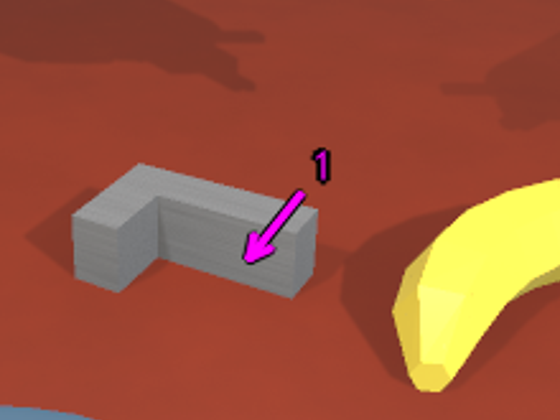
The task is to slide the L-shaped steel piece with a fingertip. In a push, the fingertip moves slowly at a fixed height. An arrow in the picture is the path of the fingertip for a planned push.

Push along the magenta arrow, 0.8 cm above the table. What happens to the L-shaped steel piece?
It slides, and turns clockwise by about 30° (seen from above).

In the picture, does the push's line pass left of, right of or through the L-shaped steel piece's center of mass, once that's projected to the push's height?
Right of it

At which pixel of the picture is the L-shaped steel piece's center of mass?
[185, 230]

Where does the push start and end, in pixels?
From [300, 194] to [249, 258]
